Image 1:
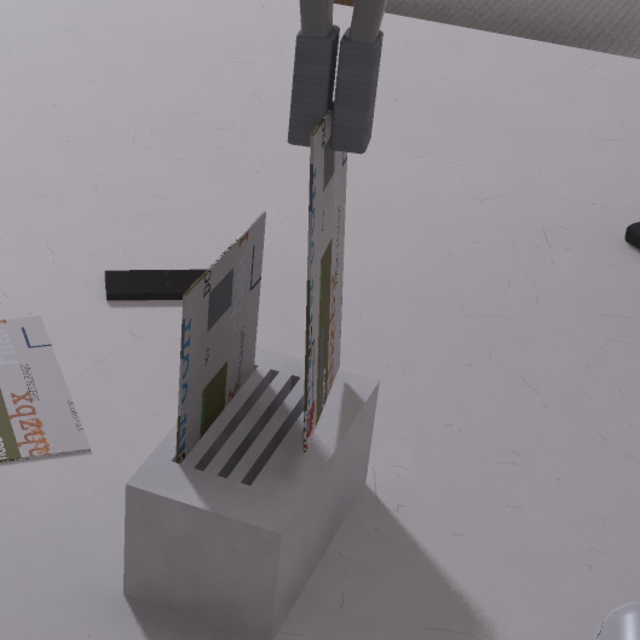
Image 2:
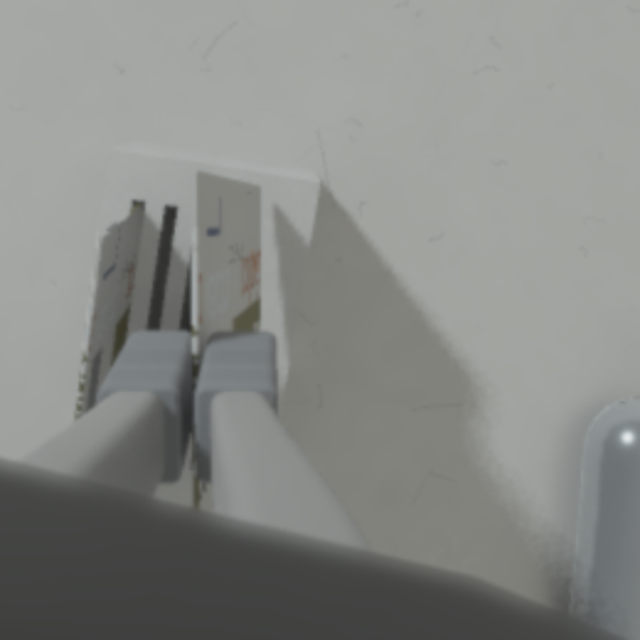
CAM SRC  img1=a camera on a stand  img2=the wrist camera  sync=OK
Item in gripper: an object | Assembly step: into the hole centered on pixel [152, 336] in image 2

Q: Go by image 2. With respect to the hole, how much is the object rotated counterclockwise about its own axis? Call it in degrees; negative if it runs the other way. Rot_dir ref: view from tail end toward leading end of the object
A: 9.4
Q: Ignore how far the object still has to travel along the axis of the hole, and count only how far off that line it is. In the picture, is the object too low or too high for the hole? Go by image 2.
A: It's too high in the picture.
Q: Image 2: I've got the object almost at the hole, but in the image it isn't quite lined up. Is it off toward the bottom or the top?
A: top
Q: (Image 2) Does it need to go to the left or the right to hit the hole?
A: left
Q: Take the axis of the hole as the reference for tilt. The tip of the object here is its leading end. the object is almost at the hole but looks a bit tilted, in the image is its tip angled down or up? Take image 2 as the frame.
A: its tip is angled down.
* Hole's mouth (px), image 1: [238, 417]
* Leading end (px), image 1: [322, 407]
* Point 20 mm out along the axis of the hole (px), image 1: [243, 357]
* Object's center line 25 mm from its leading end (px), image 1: [324, 325]
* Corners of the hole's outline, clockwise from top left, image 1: [270, 369], [279, 371], [203, 471], [193, 468]
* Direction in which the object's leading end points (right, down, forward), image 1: [0.03, 0.91, 0.42]
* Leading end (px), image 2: [258, 318]
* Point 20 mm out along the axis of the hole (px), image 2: [141, 358]
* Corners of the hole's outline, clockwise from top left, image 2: [164, 204], [178, 206], [141, 461], [128, 459]
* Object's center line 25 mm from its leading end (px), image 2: [245, 331]
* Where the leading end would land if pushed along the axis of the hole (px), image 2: [259, 313]
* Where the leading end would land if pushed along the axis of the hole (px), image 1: [320, 422]
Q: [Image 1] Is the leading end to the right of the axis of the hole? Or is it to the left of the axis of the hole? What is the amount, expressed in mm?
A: 23.0 mm right
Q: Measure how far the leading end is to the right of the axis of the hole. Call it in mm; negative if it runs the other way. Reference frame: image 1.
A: 23.0
